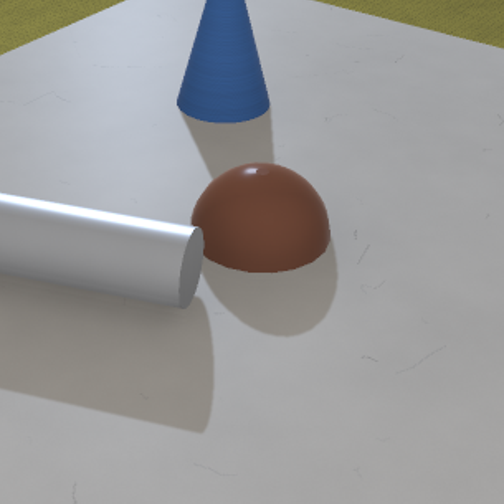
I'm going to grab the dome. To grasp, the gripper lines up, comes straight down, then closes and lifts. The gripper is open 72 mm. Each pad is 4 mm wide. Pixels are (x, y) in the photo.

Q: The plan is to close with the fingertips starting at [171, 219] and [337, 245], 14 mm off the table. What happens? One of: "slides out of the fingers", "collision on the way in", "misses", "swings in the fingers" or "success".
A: slides out of the fingers
